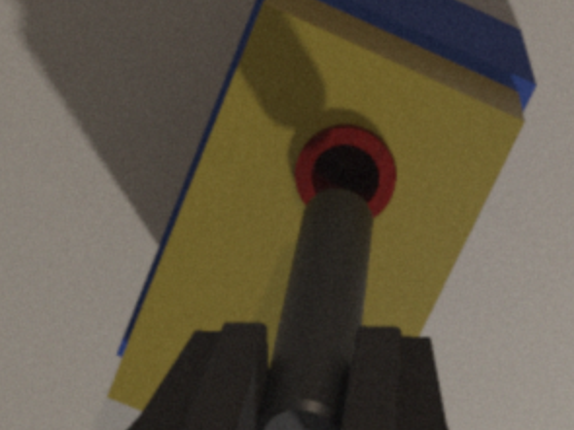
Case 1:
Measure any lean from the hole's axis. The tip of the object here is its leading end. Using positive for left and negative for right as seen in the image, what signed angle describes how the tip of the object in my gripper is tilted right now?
2°
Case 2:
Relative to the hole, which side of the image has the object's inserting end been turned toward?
Left
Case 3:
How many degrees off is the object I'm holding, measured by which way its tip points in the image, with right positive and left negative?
-2°
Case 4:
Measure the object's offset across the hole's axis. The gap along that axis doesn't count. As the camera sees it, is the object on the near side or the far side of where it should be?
the far side
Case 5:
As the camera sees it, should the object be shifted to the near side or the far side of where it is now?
the near side
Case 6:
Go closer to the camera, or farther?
Closer.
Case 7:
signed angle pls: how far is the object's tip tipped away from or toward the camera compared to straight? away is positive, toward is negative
-7°
